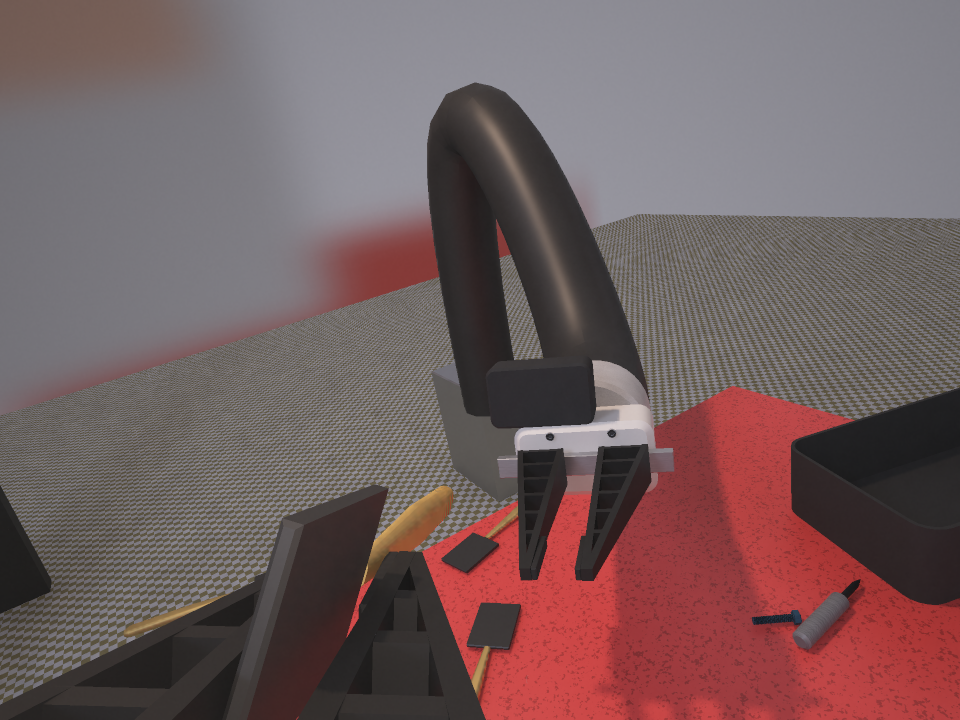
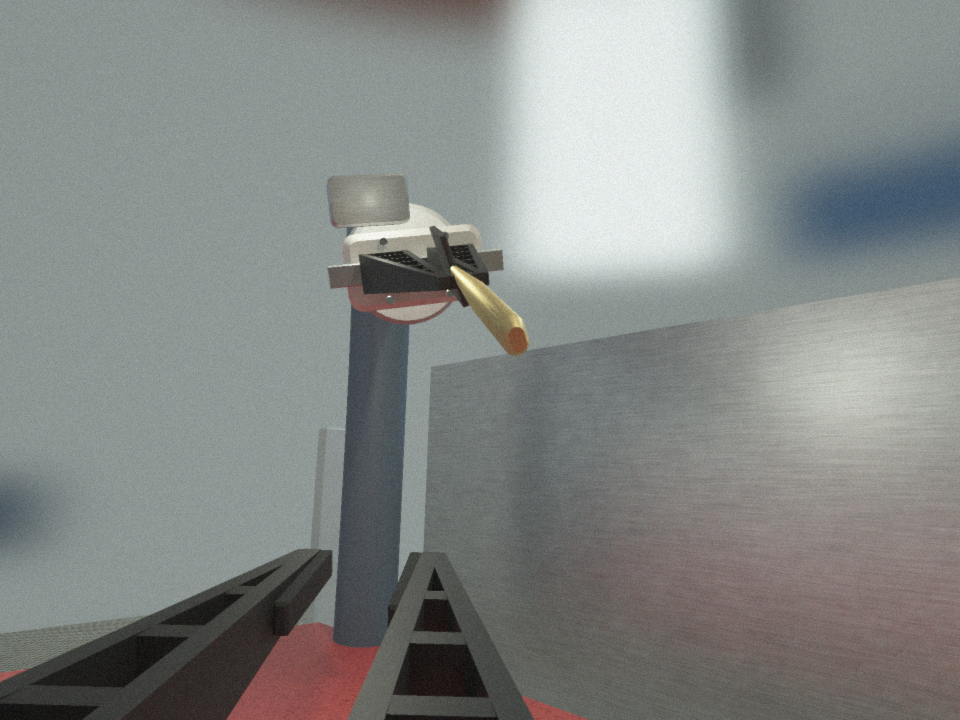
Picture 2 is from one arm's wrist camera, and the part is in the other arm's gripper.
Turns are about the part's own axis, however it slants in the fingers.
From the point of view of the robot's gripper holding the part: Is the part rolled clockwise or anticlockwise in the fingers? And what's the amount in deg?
Clockwise, 14.2°

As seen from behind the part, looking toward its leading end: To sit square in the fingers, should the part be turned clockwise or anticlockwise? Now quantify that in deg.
Anticlockwise, 14.2°
